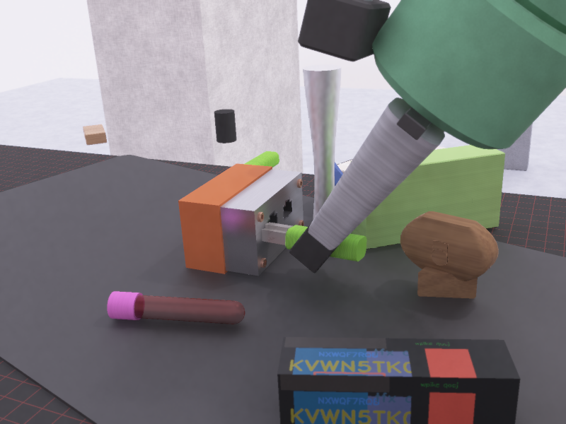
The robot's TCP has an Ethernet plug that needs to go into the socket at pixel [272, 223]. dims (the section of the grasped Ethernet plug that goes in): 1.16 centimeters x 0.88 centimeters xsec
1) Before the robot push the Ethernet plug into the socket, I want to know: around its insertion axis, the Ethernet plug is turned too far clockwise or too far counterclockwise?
Too far clockwise

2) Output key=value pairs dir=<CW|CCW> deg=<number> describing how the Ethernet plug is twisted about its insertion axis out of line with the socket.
dir=CW deg=9

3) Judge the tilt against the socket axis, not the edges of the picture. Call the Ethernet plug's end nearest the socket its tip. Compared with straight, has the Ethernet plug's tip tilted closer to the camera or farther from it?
Farther from the camera.

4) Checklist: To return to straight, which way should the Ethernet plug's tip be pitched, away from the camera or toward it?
The tip should be pitched 3° toward the camera.

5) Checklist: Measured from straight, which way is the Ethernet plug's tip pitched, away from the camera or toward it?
The tip is pitched 3° away from the camera.

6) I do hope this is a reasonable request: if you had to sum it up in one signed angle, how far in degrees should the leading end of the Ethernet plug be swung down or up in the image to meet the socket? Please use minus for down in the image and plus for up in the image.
-2°

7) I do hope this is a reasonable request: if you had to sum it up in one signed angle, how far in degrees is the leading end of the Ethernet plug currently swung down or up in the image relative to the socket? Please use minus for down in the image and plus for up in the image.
+2°

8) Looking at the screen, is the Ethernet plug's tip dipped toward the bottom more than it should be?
No

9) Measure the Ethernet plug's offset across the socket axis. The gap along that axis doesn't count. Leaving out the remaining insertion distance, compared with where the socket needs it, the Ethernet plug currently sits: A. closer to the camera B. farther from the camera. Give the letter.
A

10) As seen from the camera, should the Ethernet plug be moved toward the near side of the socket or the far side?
far

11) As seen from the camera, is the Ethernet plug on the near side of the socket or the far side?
near

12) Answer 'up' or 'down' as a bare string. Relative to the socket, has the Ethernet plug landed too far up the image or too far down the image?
down

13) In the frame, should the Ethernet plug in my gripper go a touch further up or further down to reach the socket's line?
up

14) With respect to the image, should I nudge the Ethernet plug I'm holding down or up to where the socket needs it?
up
